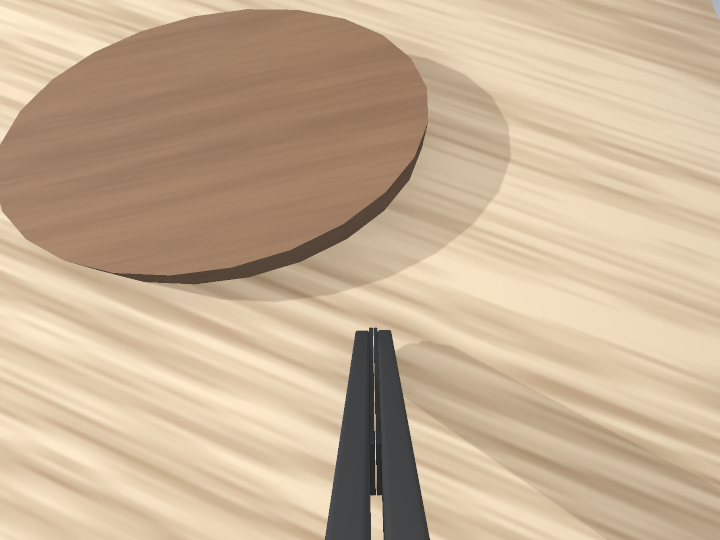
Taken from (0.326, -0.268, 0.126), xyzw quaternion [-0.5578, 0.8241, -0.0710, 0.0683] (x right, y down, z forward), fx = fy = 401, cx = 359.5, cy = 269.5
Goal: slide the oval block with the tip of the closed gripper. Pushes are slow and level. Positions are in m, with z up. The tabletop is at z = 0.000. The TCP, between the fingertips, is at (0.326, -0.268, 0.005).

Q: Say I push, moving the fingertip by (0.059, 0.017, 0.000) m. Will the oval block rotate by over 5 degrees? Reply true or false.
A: false

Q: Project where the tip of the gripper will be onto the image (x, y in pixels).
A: (256, 194)

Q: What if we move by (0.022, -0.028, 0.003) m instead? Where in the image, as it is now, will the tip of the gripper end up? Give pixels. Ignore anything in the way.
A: (431, 245)

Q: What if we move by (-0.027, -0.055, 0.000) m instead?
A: (586, 364)
